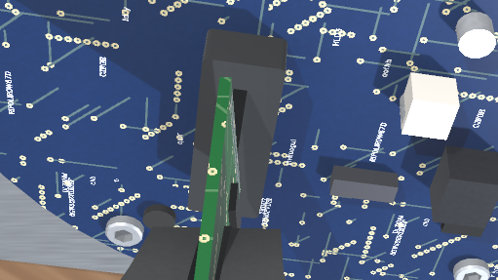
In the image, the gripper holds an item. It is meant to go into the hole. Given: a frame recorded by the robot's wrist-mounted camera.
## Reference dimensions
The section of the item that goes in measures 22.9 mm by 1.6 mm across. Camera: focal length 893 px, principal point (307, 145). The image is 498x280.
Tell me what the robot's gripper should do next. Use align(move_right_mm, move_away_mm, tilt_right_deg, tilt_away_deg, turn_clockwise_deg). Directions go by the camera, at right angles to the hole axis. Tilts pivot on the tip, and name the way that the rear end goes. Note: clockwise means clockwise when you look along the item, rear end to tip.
align(0.5, 5.8, -1, 0, 9)
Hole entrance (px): (232, 145)
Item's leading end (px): (230, 135)
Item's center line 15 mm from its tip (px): (222, 212)
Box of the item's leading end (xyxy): [219, 76, 240, 187]
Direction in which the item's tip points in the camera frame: [0.01, -0.71, 0.70]
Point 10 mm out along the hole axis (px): (227, 193)
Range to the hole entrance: 13.9 cm
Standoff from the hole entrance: 3.6 mm
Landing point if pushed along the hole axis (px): (232, 118)
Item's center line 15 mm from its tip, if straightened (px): (221, 212)
